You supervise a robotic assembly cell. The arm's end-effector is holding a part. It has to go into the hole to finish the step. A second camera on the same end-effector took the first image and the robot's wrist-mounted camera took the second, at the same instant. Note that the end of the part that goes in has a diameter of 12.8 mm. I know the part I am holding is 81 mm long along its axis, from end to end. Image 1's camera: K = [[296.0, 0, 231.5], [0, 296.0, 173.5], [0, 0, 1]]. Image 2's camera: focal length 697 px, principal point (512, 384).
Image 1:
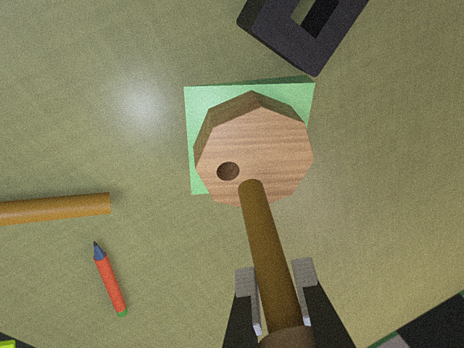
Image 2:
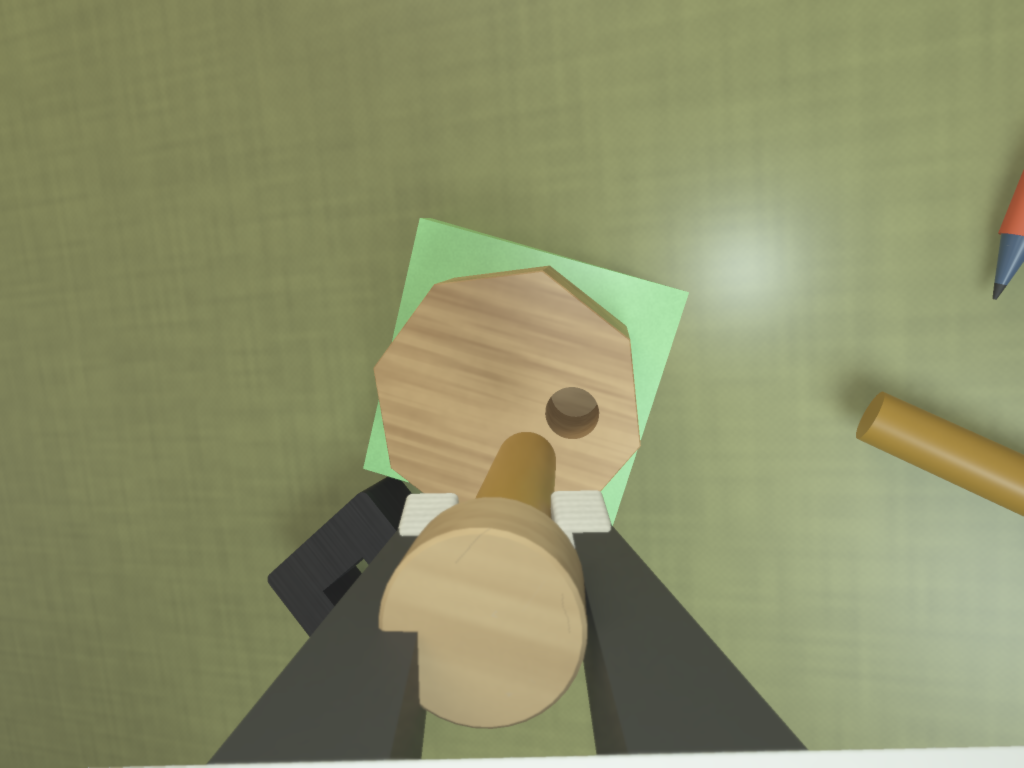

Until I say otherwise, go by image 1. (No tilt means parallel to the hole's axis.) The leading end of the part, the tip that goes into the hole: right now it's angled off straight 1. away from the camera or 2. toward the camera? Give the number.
2
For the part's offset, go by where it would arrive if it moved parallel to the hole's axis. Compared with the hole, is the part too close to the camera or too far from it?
Too close
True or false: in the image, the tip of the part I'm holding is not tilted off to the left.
True
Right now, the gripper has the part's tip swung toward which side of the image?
Right
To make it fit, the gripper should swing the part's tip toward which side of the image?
Left
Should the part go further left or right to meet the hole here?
left
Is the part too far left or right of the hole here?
right
